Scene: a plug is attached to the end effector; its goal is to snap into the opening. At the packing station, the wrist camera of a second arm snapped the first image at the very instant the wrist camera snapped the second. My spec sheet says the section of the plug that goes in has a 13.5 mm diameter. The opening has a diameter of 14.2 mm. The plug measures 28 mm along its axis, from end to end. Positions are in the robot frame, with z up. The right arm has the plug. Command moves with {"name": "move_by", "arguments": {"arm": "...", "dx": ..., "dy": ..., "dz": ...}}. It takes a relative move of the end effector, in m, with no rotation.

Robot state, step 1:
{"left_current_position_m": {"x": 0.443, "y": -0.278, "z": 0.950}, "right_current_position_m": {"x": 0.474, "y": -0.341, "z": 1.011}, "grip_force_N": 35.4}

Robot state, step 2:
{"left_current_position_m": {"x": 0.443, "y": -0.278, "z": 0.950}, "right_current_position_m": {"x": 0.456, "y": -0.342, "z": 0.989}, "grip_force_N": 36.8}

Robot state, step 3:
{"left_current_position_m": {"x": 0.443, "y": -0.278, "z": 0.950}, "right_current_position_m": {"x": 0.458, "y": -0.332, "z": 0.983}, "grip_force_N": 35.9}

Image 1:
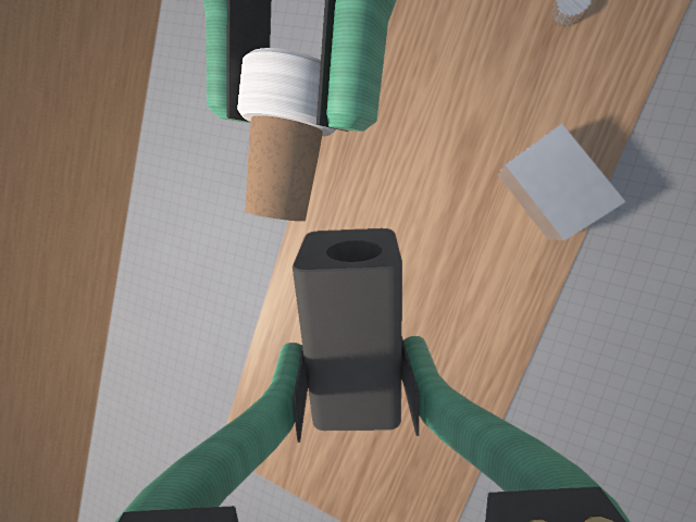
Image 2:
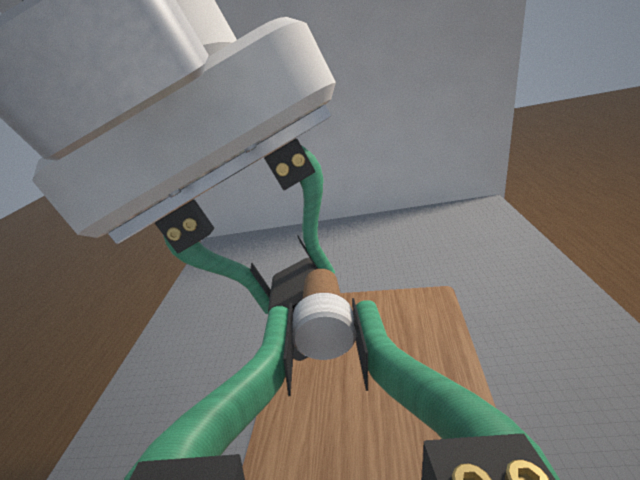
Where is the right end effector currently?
{"x": 0.458, "y": -0.332, "z": 0.983}
